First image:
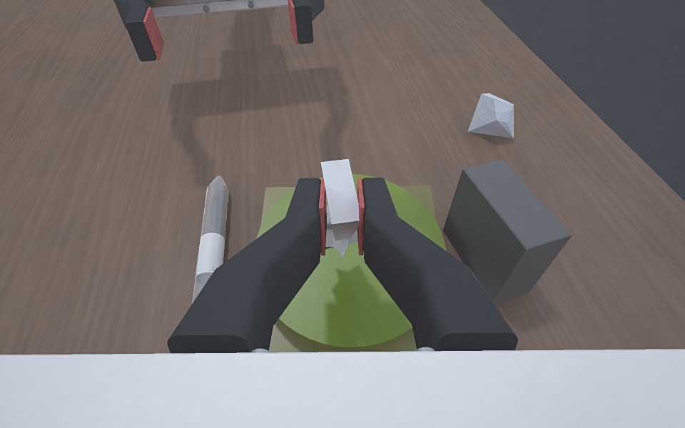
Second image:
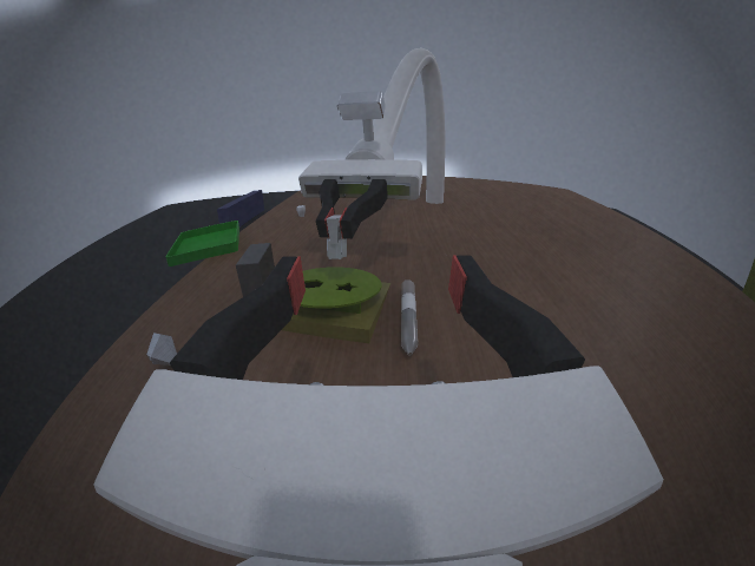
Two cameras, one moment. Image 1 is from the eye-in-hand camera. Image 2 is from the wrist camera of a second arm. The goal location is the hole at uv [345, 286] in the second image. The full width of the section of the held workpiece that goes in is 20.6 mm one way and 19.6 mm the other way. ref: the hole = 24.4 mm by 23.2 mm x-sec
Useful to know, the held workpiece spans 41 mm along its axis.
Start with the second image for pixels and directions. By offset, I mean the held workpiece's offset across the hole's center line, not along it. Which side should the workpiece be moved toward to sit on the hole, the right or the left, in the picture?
right
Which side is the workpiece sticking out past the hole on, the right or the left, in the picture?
left
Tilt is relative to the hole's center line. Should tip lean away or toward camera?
away
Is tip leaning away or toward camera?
toward
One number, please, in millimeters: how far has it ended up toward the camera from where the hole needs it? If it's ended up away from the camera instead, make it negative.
-16.6 mm
